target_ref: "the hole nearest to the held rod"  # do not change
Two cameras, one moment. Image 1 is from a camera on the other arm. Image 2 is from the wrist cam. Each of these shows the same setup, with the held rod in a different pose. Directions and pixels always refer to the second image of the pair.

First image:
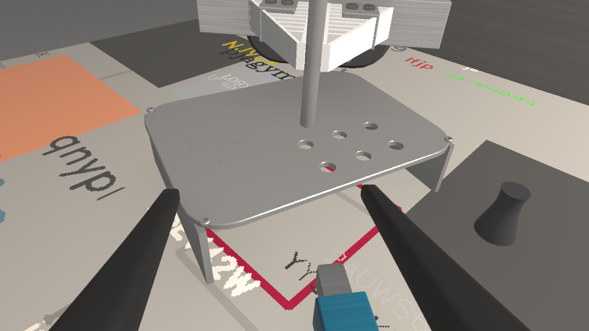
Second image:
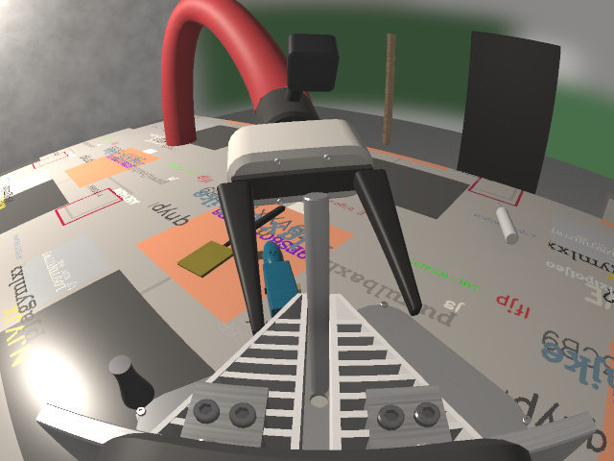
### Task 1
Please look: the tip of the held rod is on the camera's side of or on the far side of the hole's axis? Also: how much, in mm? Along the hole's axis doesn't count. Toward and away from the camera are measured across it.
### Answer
Camera's side, 1.4 mm
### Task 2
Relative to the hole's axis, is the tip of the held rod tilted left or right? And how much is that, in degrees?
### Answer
Right, 2°
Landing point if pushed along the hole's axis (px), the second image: (319, 402)

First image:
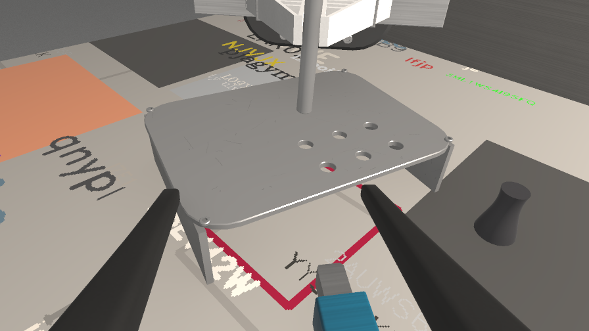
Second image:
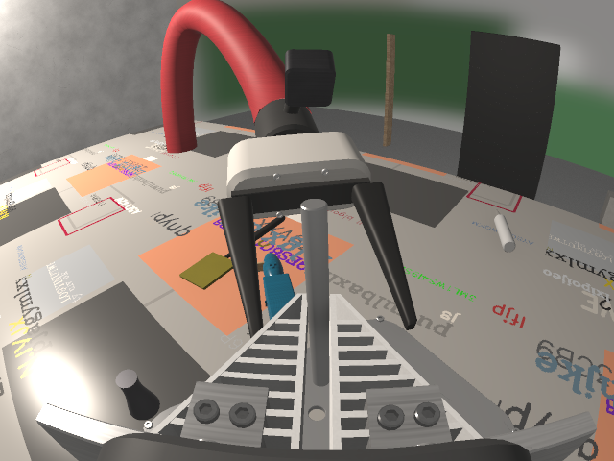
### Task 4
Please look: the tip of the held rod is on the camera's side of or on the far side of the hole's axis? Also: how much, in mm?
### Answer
Far side, 3.4 mm
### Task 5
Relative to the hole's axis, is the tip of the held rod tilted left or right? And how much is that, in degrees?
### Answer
Right, 2°
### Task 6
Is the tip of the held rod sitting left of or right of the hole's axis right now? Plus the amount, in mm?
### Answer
Right, 1.6 mm
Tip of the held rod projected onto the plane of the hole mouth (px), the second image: (320, 406)

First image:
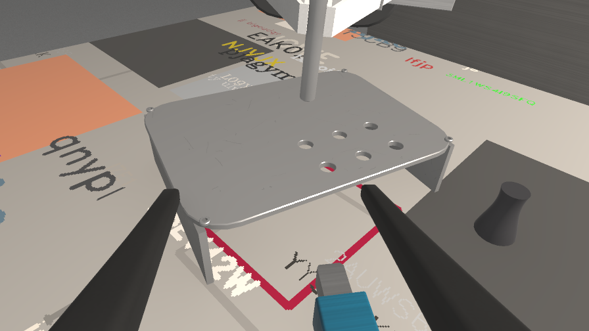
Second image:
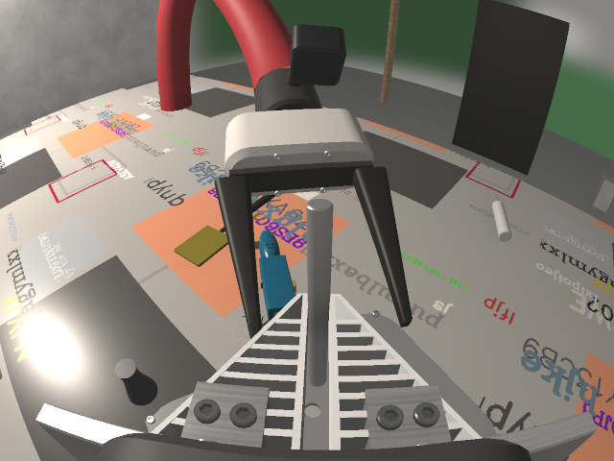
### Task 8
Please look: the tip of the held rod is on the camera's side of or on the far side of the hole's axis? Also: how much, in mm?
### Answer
Far side, 2.5 mm
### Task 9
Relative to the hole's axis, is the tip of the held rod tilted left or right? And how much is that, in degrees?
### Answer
Right, 4°
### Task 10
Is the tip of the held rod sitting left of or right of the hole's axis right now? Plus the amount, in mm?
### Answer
Right, 0.3 mm
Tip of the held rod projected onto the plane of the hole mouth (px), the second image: (314, 405)

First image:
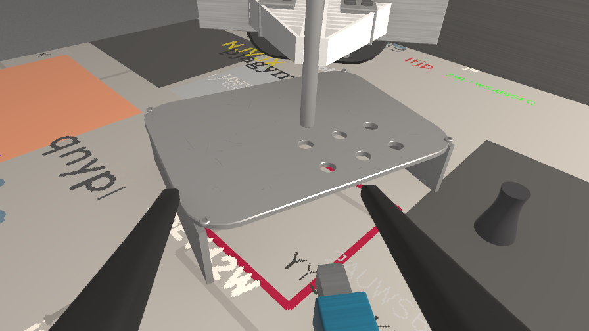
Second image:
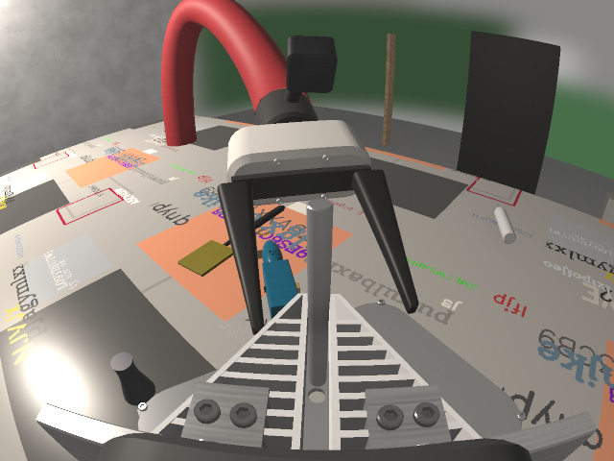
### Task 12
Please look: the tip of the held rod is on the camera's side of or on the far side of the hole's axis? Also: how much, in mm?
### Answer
0.0 mm
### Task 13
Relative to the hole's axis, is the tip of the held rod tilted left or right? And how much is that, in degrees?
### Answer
0°
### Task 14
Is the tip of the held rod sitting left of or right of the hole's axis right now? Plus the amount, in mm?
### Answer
0.0 mm
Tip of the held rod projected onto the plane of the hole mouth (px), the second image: (317, 395)

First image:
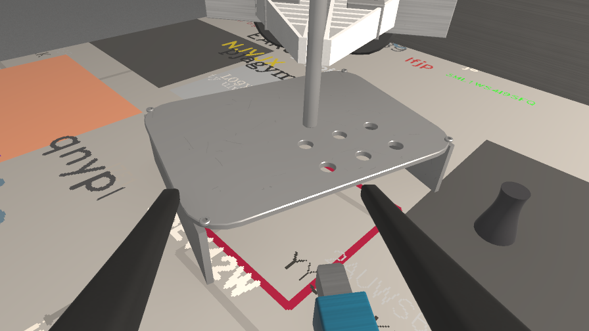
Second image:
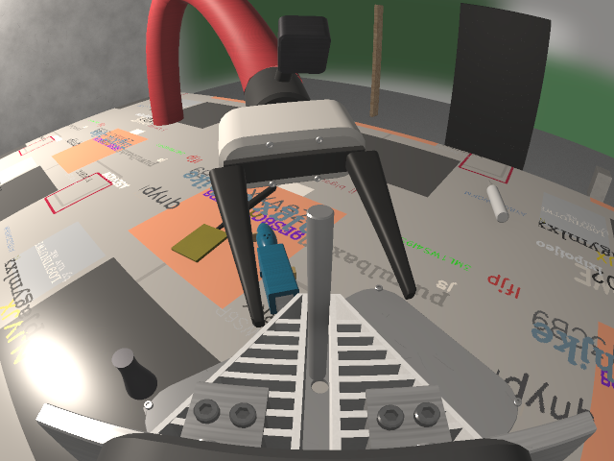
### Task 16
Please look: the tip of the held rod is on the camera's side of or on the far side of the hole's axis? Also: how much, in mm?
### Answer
Camera's side, 0.7 mm
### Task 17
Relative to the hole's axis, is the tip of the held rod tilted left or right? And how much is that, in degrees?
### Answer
0°
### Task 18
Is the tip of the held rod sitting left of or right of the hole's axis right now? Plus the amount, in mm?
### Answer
Left, 1.3 mm
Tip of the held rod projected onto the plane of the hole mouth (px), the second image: (317, 386)
